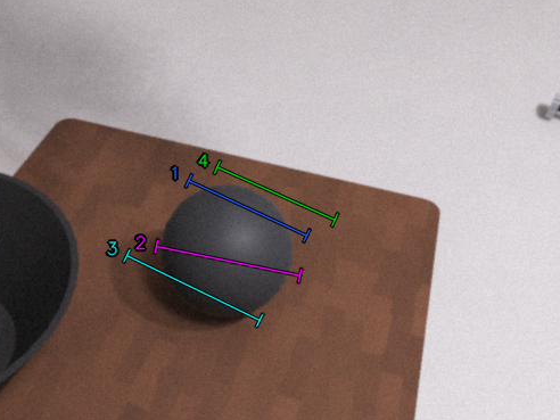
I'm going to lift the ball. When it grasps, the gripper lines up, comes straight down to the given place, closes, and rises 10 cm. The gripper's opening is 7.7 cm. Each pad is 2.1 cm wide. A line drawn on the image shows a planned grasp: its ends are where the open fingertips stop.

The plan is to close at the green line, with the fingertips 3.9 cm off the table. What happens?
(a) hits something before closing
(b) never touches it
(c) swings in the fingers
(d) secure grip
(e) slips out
b
